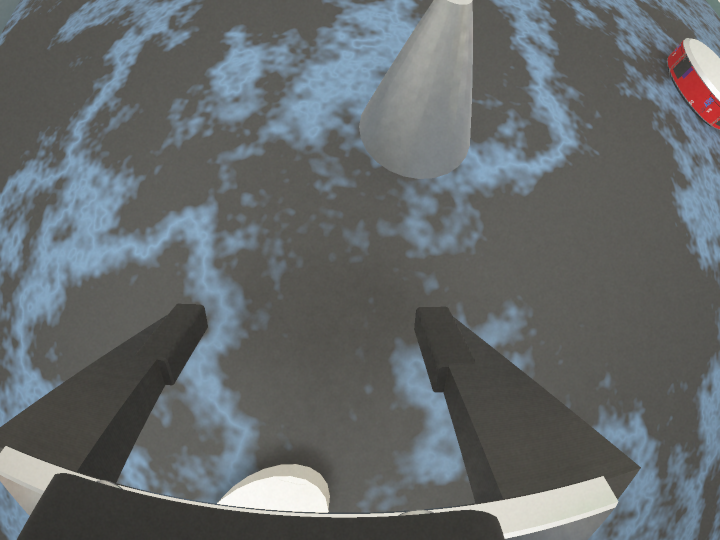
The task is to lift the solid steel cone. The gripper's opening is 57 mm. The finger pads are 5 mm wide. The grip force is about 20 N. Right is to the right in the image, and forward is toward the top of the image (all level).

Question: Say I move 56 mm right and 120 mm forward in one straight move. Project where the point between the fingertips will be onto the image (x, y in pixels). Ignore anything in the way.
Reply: [460, 21]

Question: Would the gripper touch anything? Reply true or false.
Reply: false
